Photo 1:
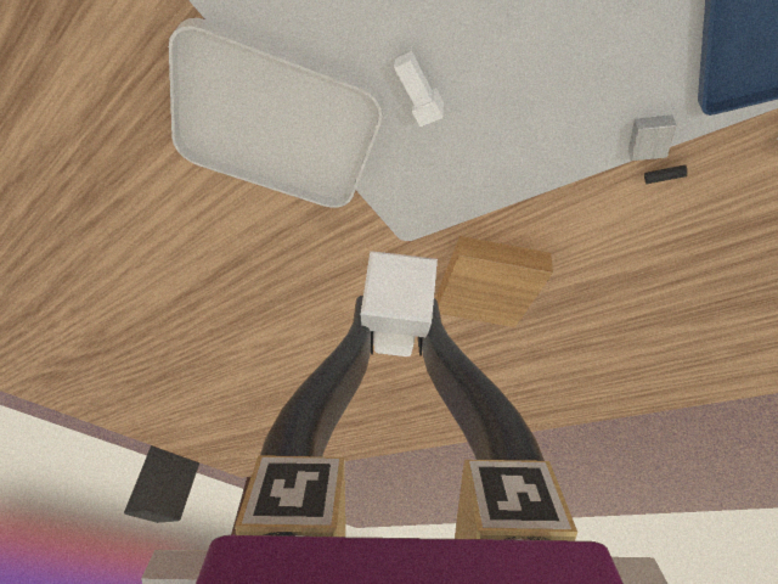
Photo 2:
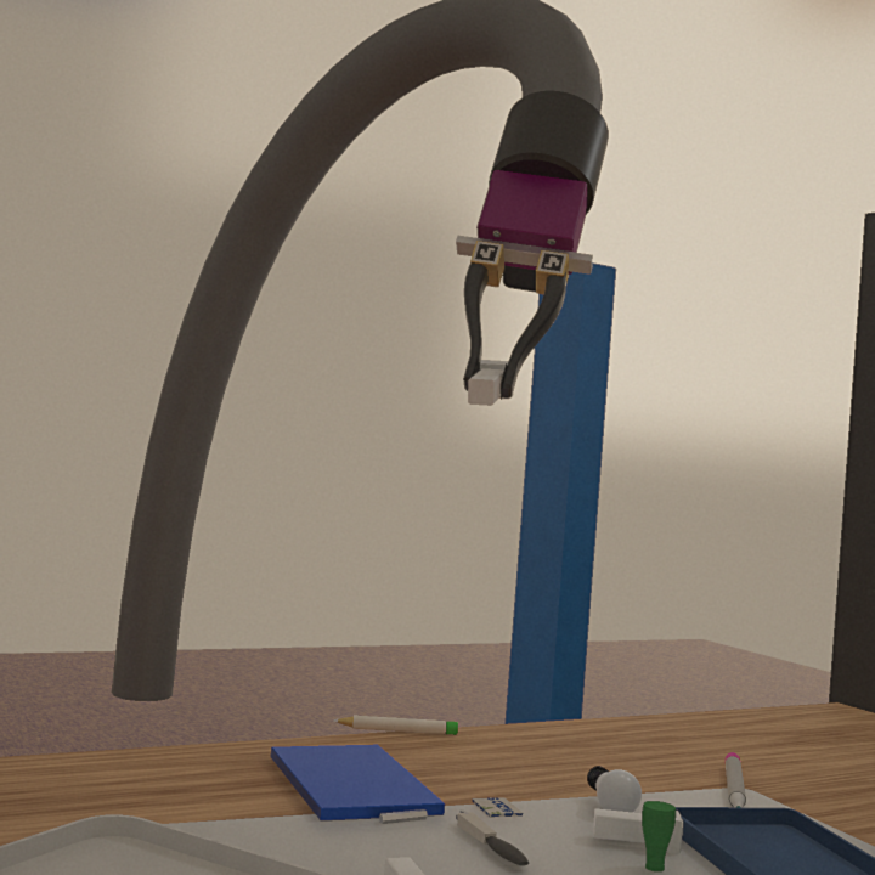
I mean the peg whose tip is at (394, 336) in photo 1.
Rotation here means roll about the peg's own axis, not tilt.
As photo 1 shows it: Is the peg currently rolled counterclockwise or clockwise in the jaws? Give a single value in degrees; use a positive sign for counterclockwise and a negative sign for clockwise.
-6
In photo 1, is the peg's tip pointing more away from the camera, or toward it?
Away
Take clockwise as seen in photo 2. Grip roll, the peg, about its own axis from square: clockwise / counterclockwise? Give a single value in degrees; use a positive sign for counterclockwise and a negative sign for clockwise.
6
